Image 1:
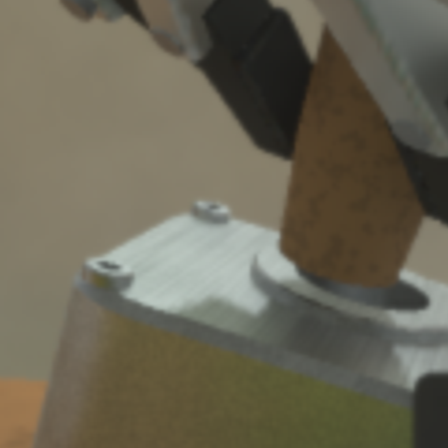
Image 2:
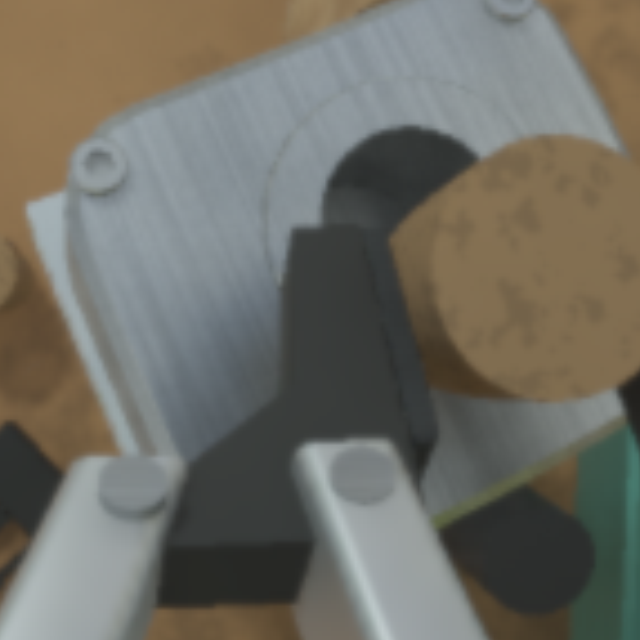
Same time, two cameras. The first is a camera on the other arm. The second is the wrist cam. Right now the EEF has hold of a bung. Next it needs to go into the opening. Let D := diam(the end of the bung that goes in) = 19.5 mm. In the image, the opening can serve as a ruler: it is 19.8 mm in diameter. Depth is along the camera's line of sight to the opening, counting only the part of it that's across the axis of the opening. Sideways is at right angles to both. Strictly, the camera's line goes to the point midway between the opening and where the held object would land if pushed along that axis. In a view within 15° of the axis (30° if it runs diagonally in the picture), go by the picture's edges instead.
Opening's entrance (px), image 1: (362, 283)
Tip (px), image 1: (338, 261)
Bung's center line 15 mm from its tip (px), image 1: (369, 154)
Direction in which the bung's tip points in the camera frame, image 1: [-0.29, 0.93, 0.21]
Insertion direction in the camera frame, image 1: [-0.28, 0.95, 0.17]
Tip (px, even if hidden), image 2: (437, 304)
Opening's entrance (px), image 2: (413, 217)
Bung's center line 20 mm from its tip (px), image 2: (510, 282)
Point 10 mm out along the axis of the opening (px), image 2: (440, 198)
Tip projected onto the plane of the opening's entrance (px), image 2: (425, 309)
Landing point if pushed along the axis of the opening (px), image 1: (329, 292)

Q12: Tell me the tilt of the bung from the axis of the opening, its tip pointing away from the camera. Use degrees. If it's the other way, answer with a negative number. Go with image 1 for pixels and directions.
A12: 2

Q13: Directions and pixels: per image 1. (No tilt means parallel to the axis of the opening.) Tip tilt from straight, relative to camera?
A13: 2° away from the camera.

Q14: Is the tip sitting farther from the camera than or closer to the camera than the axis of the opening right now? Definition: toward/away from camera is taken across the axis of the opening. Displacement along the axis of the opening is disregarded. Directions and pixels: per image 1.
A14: Closer

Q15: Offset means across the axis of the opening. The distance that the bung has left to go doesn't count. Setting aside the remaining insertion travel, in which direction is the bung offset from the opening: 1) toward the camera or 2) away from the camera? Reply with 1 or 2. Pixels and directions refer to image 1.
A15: 1

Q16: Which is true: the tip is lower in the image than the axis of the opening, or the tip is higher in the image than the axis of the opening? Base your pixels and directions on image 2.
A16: Lower

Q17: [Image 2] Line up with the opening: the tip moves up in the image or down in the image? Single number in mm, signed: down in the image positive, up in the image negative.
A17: -9.0
